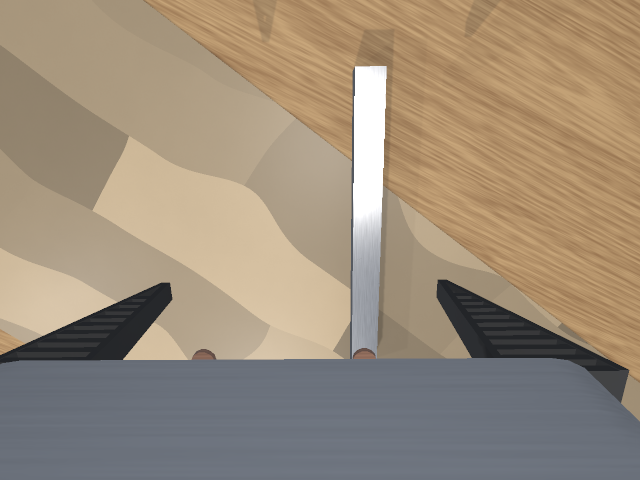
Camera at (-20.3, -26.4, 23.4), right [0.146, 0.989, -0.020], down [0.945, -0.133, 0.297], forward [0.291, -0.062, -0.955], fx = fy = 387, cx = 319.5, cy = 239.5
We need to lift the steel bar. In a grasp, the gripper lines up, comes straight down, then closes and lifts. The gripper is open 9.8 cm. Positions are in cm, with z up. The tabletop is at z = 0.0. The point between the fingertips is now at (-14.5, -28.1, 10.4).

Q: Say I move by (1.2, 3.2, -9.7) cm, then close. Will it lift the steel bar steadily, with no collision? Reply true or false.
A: true

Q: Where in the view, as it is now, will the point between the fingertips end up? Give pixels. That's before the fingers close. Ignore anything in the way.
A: (368, 234)

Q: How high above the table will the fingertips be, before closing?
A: 0.7 cm

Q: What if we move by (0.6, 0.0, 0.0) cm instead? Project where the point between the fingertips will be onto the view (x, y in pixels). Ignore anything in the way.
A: (305, 305)

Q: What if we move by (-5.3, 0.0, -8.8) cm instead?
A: (297, 133)
